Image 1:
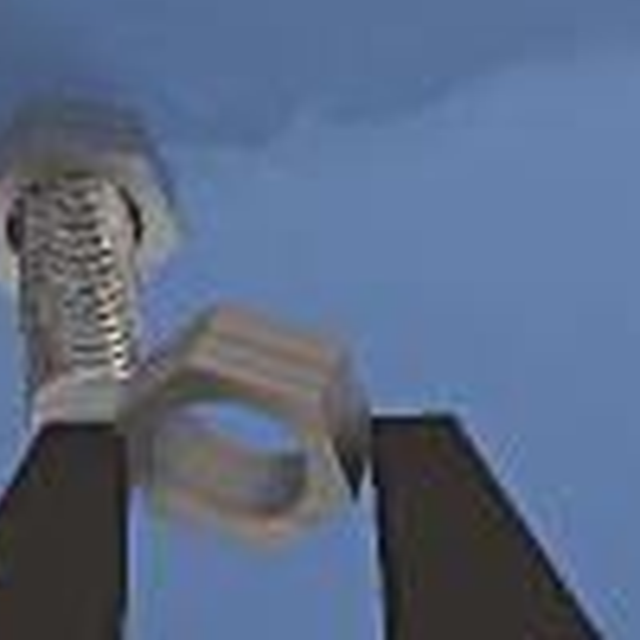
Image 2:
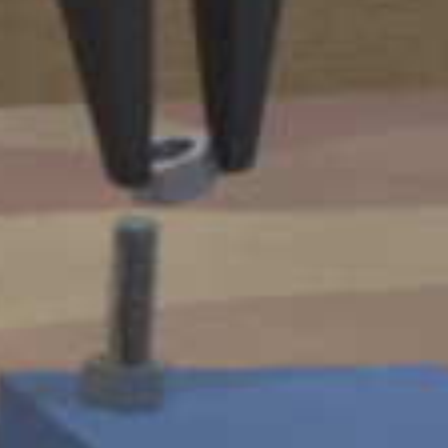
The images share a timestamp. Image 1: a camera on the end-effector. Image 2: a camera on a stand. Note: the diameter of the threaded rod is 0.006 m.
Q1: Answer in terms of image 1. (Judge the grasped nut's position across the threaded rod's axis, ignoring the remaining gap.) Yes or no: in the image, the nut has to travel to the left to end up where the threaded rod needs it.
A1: Yes
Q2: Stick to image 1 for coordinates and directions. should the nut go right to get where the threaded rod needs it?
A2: no
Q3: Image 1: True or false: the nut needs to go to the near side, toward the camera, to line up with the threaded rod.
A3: False
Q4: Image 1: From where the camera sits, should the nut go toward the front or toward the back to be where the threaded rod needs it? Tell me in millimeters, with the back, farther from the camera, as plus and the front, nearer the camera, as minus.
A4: +2.8 mm
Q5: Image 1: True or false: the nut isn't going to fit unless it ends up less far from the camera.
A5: False
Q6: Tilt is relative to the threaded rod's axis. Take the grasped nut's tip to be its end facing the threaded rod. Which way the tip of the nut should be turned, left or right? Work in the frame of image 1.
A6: It should be turned to the left.
